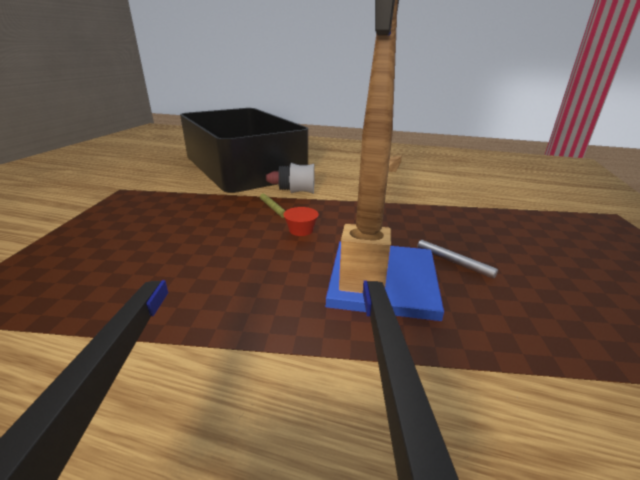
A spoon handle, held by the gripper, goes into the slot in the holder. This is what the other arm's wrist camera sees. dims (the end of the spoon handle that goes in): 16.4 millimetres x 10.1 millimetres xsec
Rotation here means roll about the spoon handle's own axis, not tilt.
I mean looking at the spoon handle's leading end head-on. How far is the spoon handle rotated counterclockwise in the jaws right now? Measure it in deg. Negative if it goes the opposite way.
0
